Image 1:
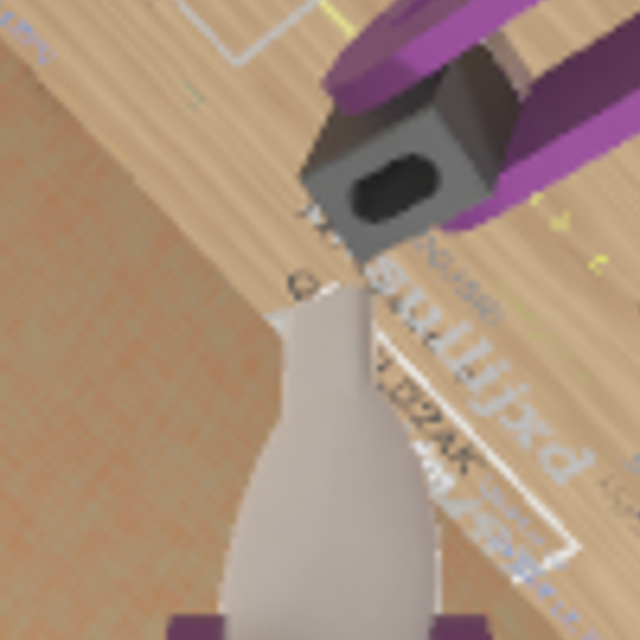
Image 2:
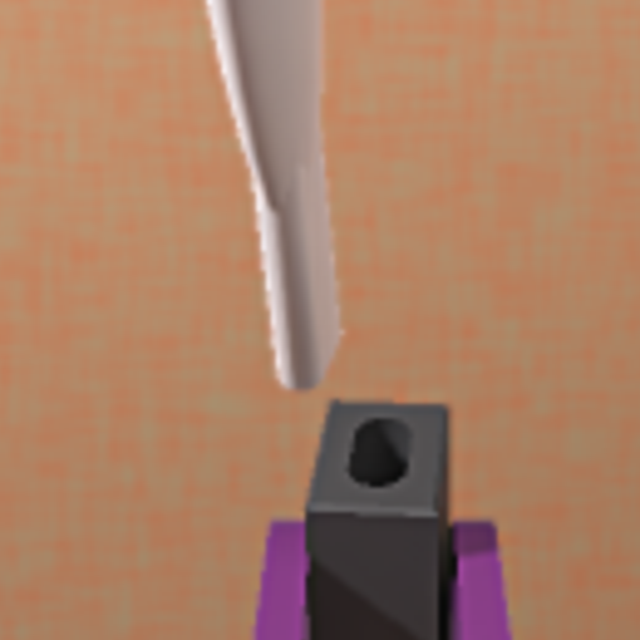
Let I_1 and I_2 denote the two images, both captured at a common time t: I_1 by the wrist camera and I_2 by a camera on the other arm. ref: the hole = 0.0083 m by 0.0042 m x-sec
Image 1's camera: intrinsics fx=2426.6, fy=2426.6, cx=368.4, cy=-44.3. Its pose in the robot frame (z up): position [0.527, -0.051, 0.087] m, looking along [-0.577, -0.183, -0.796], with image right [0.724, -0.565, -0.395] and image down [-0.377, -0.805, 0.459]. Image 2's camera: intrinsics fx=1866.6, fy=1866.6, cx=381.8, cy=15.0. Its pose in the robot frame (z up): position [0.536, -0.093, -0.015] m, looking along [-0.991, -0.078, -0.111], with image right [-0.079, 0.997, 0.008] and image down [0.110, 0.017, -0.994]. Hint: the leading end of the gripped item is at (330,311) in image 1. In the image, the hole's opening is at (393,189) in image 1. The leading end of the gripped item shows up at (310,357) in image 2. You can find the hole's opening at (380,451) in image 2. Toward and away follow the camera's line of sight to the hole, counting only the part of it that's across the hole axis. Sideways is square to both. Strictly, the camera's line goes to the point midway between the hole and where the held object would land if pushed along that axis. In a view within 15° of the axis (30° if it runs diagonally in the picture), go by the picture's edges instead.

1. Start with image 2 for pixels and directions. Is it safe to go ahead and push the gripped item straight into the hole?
No. Tilt the gripped item's tail end 3° to the right and 13° away from the viewer, pivoting on its tip. Roll it 11° anticlockwise, as seen from its tail end. Move the gripped item 5 mm to the right and 11 mm toward the viewer. Then guide it straight in.

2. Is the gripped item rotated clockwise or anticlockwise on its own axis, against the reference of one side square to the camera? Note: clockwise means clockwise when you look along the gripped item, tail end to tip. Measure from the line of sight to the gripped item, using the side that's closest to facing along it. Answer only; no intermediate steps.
Clockwise
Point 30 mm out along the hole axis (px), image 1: (316,374)
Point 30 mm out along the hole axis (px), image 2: (374,65)
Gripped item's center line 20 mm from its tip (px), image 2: (287,153)
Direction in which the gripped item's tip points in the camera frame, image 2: [0.06, 0.82, 0.57]
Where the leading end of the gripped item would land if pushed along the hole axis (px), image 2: (310,368)
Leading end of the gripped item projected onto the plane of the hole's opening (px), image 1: (332,306)

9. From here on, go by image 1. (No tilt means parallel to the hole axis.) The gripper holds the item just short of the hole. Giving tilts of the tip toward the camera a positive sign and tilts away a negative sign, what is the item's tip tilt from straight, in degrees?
-10°

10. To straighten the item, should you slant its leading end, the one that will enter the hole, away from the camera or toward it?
toward
